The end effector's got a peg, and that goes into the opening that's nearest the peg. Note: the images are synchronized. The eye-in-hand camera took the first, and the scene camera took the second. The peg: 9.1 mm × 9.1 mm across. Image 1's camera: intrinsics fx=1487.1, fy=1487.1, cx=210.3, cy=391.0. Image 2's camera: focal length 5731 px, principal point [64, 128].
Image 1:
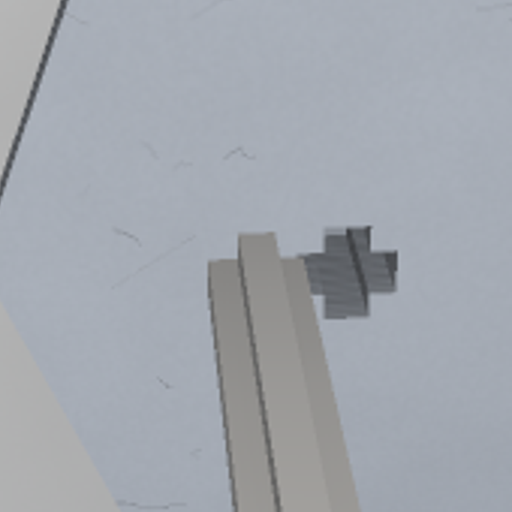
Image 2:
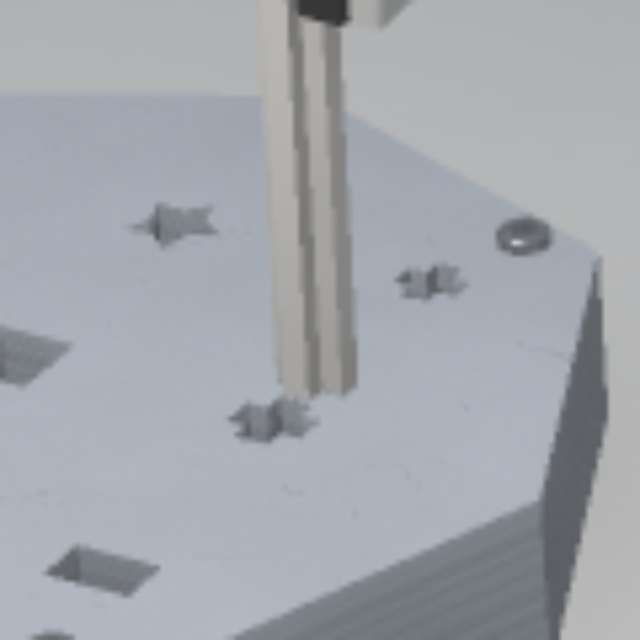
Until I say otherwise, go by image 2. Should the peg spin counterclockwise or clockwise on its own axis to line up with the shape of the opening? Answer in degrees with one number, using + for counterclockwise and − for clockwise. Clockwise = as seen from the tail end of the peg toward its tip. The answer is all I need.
1
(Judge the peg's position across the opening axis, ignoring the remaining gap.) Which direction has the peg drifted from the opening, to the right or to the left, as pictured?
It has drifted to the right.
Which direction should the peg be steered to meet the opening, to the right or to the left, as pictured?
It should be steered to the left.
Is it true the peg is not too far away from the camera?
Yes
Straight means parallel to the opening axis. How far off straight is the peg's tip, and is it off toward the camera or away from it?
5°, toward the camera
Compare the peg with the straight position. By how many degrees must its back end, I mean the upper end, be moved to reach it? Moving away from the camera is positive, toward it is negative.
-5°
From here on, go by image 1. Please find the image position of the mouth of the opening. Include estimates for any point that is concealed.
[346, 273]
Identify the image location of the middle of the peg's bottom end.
[255, 273]
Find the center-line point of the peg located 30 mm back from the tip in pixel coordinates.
[287, 464]
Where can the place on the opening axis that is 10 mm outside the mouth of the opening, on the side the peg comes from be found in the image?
[358, 316]
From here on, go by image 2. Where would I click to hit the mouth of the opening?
[273, 420]
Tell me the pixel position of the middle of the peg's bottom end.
[317, 384]
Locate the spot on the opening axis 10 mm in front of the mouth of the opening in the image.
[267, 347]
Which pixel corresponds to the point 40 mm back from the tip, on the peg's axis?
[300, 63]
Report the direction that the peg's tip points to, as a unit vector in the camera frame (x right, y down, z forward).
[0.07, 0.93, 0.37]
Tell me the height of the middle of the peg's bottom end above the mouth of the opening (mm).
9.9 mm
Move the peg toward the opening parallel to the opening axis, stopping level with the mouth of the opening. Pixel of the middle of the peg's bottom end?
[323, 457]
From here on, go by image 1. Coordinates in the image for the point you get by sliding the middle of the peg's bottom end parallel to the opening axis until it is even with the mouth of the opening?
[249, 233]
